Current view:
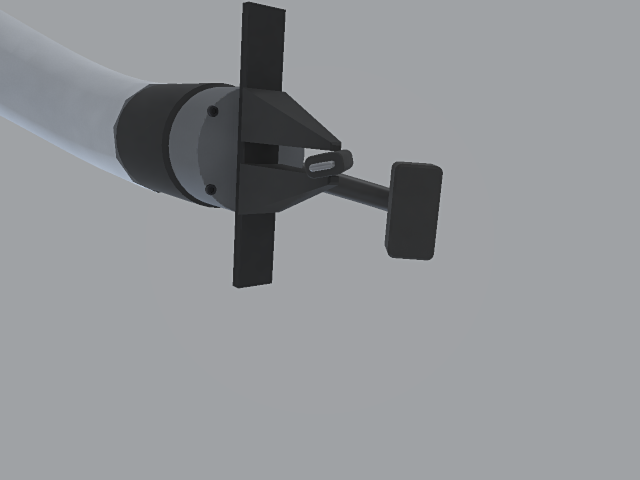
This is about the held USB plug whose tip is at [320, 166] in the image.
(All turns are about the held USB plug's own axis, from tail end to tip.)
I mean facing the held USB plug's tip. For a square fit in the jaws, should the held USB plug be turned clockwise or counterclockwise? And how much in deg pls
14 degrees clockwise
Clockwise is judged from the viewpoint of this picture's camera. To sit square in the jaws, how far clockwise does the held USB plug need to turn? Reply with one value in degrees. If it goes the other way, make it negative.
14
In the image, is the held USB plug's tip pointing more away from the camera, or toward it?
toward
